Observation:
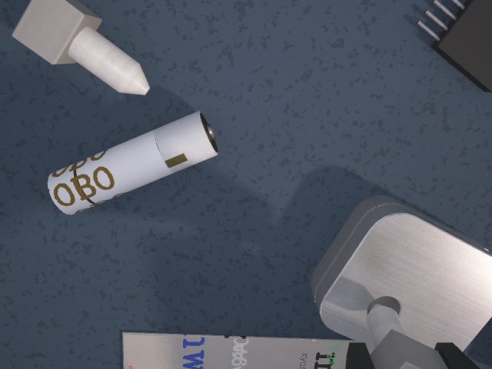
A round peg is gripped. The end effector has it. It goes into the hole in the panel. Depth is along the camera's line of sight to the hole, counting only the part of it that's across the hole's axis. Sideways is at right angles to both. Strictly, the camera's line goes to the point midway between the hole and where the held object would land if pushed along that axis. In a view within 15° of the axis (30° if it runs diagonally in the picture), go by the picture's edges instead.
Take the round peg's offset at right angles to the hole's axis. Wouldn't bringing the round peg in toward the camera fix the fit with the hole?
No
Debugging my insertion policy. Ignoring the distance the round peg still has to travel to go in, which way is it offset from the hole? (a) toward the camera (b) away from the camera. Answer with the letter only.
a
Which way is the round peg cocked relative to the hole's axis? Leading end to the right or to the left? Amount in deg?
right, 6 degrees
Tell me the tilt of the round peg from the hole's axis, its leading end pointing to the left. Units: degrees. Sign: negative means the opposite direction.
-6
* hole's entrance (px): [384, 311]
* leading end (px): [377, 307]
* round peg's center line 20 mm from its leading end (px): [395, 353]
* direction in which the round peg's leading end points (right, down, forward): [0.05, -0.35, 0.94]
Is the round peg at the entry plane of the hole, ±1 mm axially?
yes
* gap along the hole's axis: 0 mm
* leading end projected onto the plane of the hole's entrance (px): [376, 306]
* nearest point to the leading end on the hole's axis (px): [384, 312]
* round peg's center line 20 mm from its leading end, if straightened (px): [403, 350]
